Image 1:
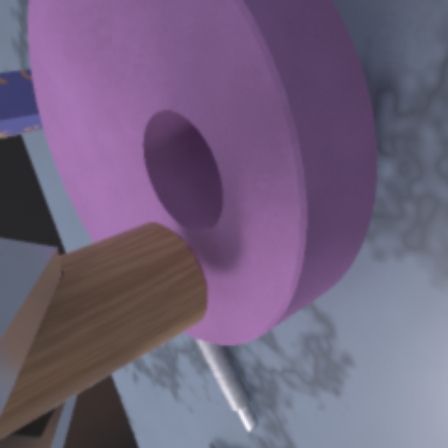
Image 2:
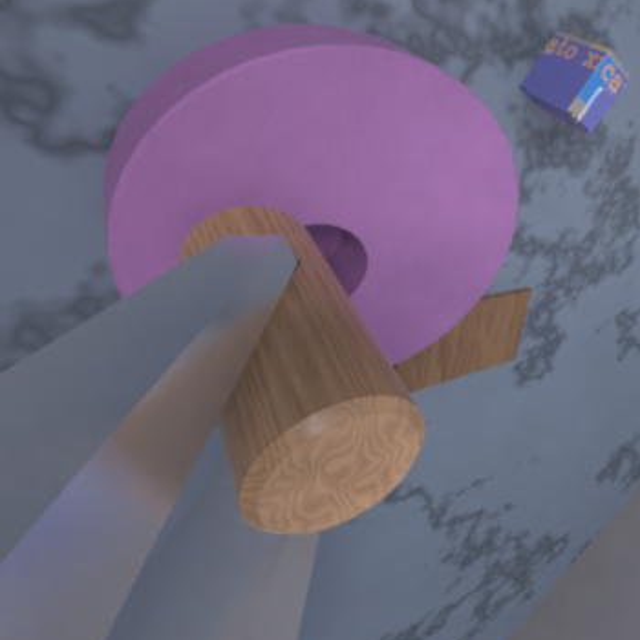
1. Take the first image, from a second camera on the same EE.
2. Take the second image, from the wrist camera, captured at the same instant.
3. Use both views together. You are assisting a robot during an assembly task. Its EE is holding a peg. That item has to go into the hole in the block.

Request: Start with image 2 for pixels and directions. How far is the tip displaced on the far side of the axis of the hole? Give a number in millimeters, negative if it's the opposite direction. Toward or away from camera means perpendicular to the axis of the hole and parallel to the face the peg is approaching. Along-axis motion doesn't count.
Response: -19.6
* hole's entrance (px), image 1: [181, 174]
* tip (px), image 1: [176, 271]
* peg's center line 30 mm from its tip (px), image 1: [61, 327]
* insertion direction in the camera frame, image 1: [0.62, -0.38, 0.69]
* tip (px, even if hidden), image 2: [249, 253]
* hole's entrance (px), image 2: [313, 270]
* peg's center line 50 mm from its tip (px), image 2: [302, 375]
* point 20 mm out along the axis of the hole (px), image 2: [334, 306]
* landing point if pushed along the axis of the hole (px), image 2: [241, 235]
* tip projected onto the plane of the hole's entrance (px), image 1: [207, 256]
